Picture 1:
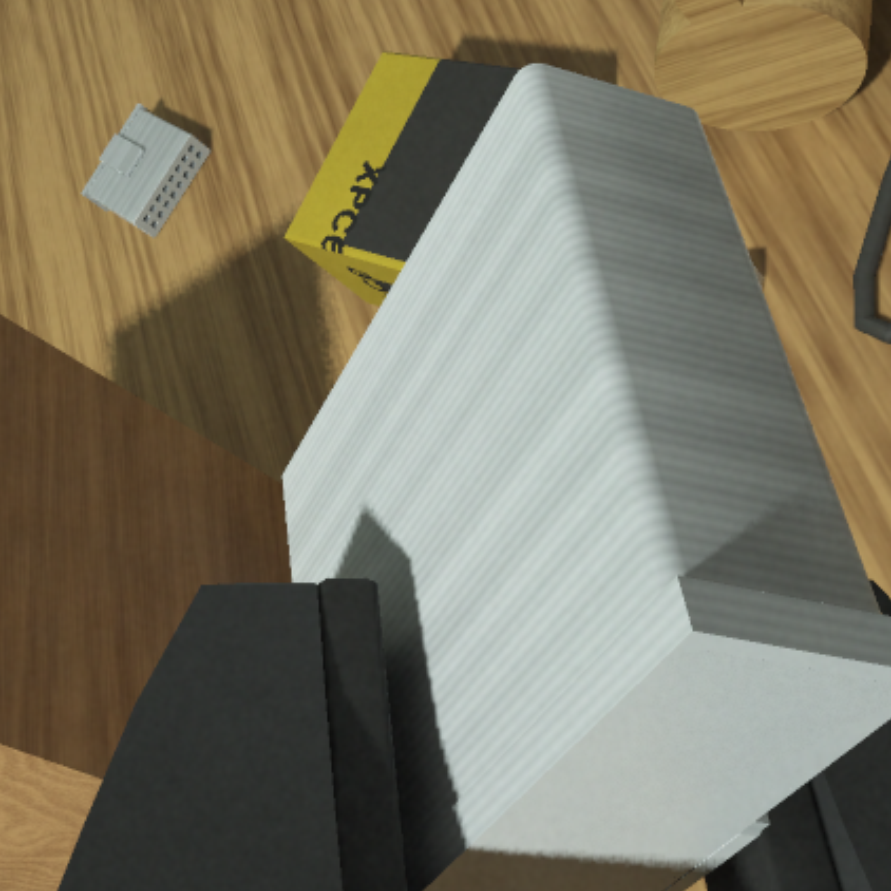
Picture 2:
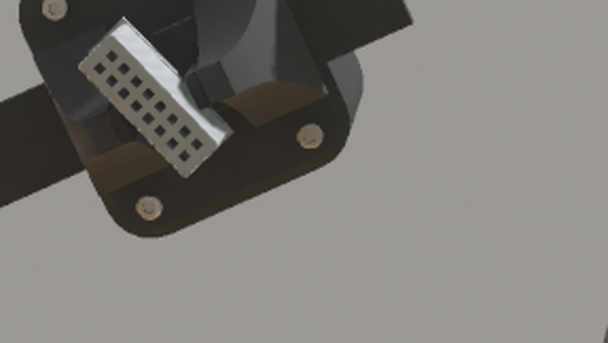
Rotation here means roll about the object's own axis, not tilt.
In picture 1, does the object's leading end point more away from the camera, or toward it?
Away
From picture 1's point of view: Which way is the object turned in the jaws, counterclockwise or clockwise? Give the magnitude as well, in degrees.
Clockwise, 19.5°
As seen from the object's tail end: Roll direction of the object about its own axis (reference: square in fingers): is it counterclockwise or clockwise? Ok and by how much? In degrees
Clockwise, 19.5°
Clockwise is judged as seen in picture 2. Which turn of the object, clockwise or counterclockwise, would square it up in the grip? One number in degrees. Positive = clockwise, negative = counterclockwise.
19.5
